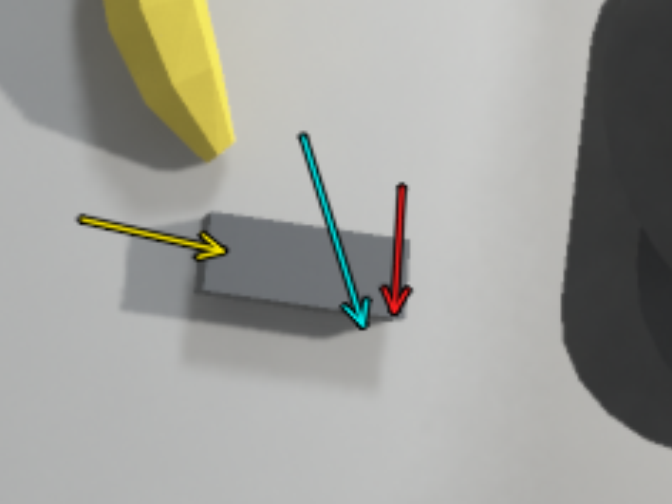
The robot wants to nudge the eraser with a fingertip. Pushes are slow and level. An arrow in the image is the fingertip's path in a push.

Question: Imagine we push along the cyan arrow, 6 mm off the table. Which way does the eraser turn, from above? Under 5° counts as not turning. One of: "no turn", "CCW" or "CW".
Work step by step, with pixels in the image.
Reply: The push goes from [303, 136] to [362, 324].
In the image, it goes mostly down.
The center of mass is at [300, 267].
The push's line passes right of the center of mass.
Pushing down, right of the center of mass, turns it clockwise.
Answer: CW
